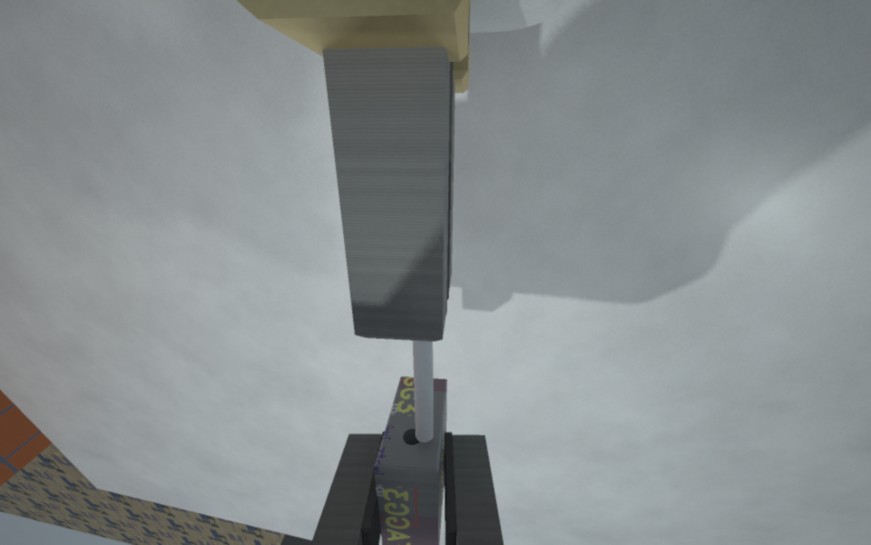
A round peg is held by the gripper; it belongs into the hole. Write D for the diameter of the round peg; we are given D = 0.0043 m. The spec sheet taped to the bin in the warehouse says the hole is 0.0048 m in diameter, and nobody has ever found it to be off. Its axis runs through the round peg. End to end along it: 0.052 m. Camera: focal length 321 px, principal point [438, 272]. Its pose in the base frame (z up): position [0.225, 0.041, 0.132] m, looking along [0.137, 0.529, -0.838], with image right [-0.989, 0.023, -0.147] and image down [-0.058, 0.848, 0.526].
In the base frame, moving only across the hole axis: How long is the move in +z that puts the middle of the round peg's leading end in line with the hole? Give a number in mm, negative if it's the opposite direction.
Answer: 0
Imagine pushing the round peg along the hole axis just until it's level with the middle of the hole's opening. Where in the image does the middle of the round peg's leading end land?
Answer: [424, 437]
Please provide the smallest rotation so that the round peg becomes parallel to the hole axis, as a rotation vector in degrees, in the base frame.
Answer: [0, 0, 0]
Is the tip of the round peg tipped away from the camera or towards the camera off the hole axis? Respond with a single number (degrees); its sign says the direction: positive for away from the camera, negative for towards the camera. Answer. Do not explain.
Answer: 0
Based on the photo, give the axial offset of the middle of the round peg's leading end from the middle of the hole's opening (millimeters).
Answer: 1 mm
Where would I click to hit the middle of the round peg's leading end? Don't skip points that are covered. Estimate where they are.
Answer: [424, 434]
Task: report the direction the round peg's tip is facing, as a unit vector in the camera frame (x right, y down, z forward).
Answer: [0.00, 0.93, 0.38]
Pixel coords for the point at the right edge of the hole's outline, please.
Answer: [422, 435]
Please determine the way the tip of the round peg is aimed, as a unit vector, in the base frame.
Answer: [0.00, 0.99, 0.17]
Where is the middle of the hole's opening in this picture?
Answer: [412, 436]
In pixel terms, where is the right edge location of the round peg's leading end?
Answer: [433, 434]
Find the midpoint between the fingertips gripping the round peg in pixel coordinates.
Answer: [412, 305]
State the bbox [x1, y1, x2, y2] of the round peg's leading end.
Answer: [415, 427, 433, 442]
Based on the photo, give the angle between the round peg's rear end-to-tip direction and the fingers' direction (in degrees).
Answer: 0°
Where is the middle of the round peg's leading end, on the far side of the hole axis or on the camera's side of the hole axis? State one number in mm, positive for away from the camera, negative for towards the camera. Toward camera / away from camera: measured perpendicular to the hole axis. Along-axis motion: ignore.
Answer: 0
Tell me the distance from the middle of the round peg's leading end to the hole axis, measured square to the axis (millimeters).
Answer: 3 mm
